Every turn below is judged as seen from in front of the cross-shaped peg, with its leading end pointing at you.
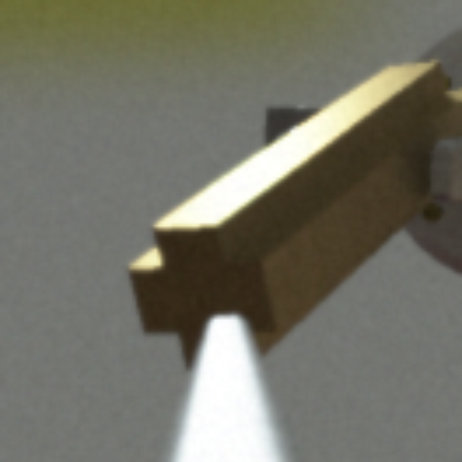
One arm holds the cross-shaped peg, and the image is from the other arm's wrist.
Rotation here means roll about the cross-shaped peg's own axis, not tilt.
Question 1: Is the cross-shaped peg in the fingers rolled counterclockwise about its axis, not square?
yes
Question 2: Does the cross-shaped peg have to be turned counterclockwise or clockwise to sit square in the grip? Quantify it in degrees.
clockwise, 9.8 degrees
